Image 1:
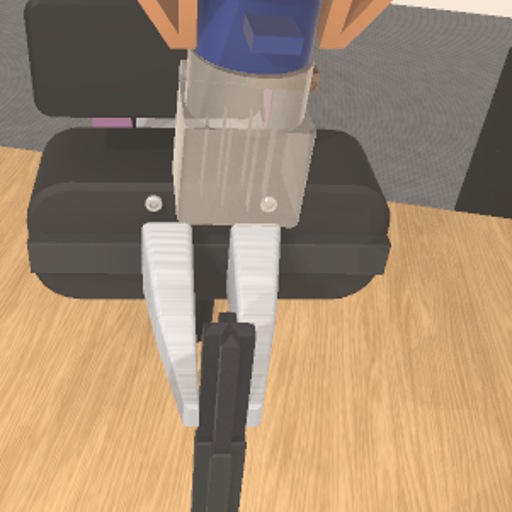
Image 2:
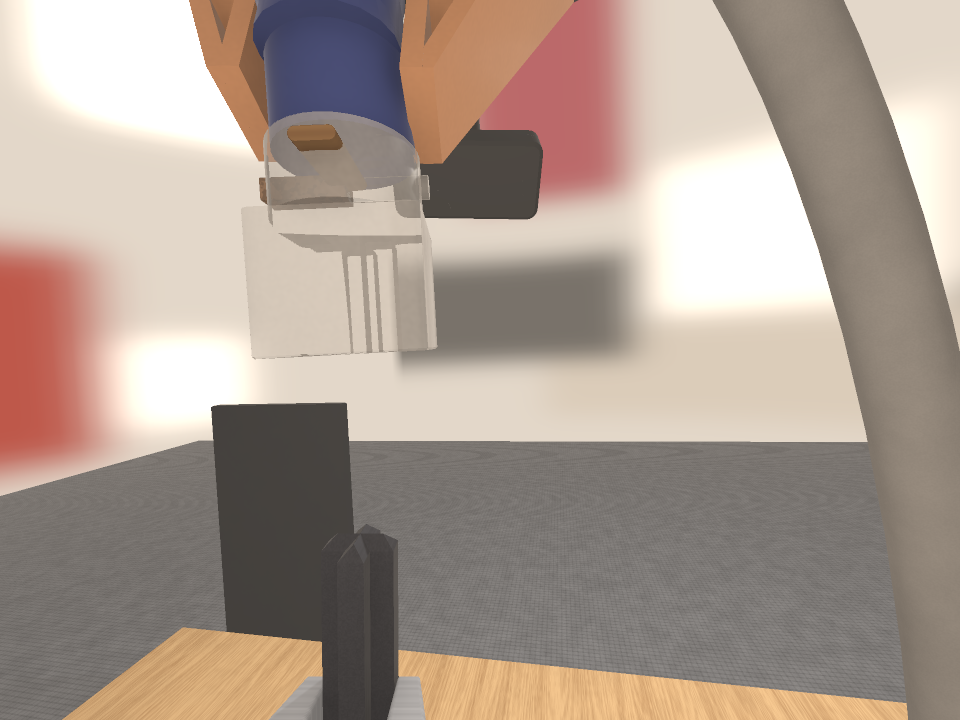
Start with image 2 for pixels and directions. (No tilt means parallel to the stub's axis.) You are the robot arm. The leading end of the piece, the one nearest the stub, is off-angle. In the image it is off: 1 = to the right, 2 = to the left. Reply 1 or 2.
1

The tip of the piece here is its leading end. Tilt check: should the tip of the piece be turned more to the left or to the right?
left

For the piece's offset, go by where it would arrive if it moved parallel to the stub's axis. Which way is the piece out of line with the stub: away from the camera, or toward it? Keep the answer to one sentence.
It is out of line toward the camera.

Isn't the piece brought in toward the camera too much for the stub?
Yes

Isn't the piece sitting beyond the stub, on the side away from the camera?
No
